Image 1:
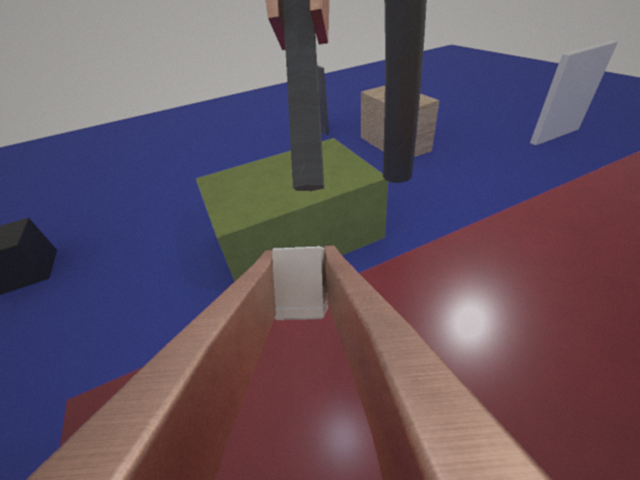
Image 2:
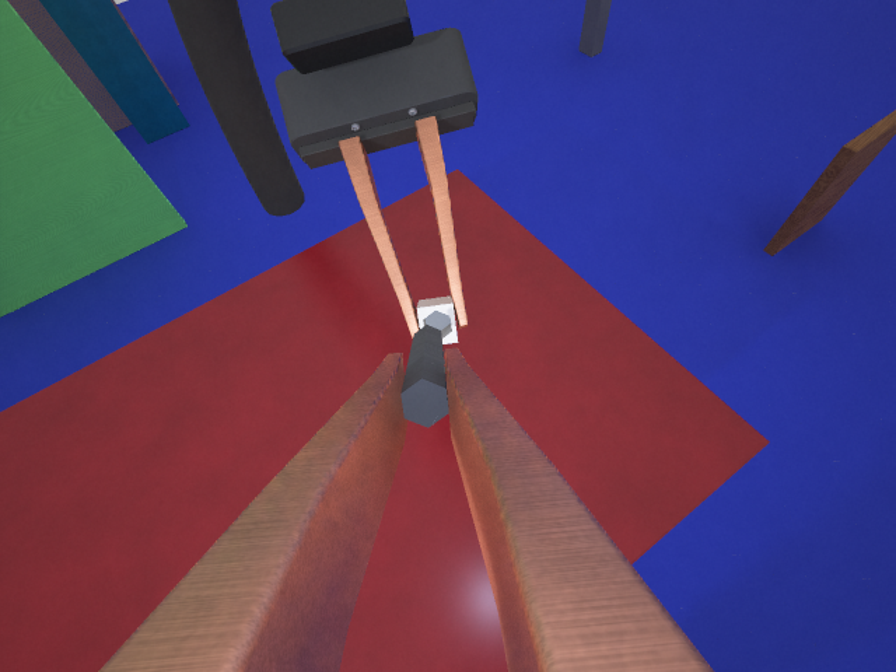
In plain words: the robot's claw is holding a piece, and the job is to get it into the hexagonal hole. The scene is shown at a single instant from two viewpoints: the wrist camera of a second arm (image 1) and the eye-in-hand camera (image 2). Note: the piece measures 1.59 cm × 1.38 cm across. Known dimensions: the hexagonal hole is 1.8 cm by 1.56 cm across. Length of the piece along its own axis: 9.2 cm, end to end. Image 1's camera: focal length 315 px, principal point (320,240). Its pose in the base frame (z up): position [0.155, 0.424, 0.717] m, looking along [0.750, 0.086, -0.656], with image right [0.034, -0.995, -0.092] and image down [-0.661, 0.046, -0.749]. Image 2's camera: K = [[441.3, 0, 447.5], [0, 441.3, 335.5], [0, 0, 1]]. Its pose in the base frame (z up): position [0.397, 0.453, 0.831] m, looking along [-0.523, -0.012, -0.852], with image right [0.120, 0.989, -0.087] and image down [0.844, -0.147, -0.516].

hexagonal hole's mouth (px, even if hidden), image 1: (300,248)
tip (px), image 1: (308,188)
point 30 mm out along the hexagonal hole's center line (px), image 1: (298,184)
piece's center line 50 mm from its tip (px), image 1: (303,83)
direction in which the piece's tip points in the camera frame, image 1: [0.06, 1.00, -0.04]
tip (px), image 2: (428,339)
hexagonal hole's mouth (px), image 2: (437,325)
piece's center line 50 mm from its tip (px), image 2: (427,366)
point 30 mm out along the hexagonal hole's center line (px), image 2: (437,338)
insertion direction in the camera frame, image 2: [-0.02, -0.23, 0.97]
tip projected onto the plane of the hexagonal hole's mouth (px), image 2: (429,327)
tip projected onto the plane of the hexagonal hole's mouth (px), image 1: (311,248)
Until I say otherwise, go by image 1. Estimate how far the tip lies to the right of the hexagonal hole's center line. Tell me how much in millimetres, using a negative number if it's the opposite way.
4.8
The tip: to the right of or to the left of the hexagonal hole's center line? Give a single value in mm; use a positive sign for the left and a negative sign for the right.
-4.8
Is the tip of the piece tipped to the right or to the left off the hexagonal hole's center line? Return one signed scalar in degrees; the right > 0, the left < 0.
1
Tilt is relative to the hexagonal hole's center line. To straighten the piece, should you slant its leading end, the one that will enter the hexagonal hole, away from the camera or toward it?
toward
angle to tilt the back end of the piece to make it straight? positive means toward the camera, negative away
-2°
